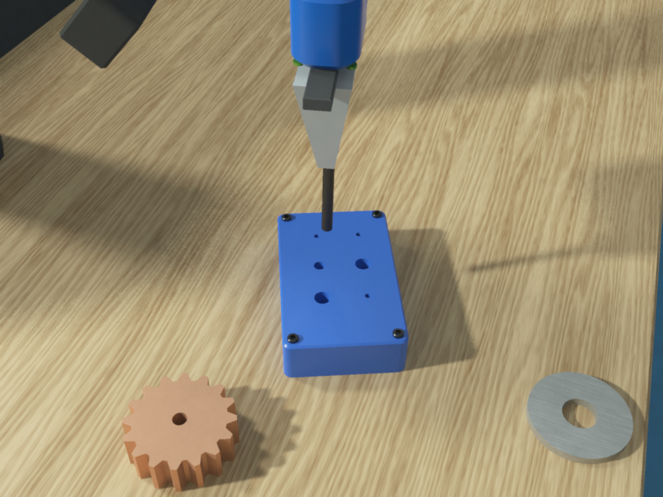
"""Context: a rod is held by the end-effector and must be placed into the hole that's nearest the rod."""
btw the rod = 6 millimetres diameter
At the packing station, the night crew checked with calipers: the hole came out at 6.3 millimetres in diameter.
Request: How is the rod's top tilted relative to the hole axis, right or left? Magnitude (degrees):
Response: right, 1°

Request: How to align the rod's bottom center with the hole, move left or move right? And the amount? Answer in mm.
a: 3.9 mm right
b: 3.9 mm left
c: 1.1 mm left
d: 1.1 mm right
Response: b
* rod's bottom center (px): [326, 227]
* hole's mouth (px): [319, 265]
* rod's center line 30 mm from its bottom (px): [328, 184]
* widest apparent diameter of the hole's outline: 11 px
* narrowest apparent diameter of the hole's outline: 8 px
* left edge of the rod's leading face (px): [321, 227]
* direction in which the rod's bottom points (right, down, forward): [-0.03, 0.73, 0.69]
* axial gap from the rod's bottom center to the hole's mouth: 28.6 mm
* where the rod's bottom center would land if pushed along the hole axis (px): [326, 265]
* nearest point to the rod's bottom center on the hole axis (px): [319, 228]
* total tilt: 1°
